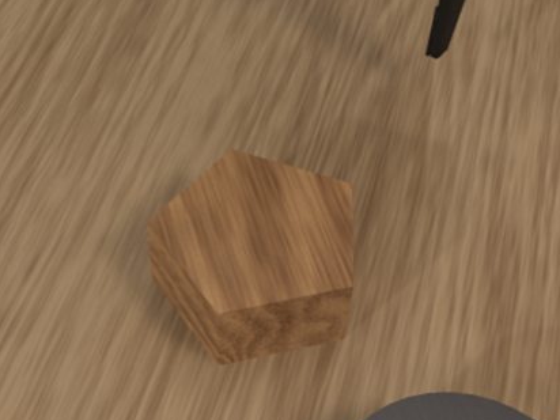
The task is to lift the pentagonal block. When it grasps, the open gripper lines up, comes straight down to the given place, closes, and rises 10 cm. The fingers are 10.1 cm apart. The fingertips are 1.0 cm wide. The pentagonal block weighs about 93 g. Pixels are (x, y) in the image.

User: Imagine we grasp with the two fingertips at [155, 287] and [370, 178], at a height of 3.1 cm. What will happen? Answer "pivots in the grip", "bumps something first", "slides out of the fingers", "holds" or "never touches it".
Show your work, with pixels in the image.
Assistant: Way in: clear.
The fingers overlap it by 0.4 cm from their tips.
Width at the pads: 7.8 cm
Once gripped, the pads press on it head-on.
Weight: about 93 g
Center of mass: [258, 256], 0.3 cm horizontally from the middle of where it's gripped
The pads can hold that.
Answer: holds
